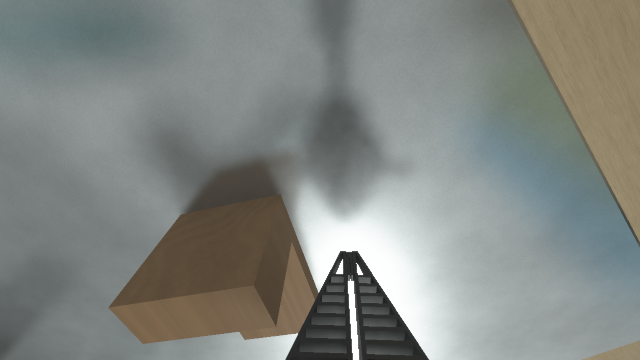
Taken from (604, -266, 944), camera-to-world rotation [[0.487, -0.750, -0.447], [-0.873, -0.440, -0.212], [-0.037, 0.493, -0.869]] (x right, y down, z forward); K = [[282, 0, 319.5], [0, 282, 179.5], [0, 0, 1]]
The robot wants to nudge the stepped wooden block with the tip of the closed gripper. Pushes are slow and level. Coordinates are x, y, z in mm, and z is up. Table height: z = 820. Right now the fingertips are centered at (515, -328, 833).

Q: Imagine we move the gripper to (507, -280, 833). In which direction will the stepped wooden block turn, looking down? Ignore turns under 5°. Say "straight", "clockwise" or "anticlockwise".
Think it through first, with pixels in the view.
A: The push goes from (348, 254) to (259, 228).
In the view, it goes mostly left.
The center of mass is at (240, 273). Projected to the push's height, it's at (244, 263).
The push's line passes above the center of mass.
Pushing left, above the center of mass, turns it counterclockwise.
Answer: anticlockwise
